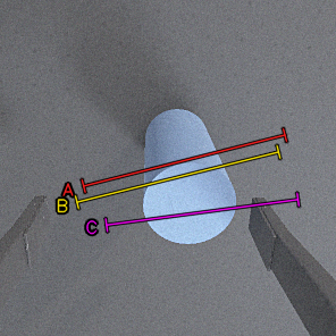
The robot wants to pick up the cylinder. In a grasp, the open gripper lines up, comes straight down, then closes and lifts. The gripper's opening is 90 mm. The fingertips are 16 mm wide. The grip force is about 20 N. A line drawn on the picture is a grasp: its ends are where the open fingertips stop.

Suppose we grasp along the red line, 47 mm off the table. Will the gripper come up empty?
No.
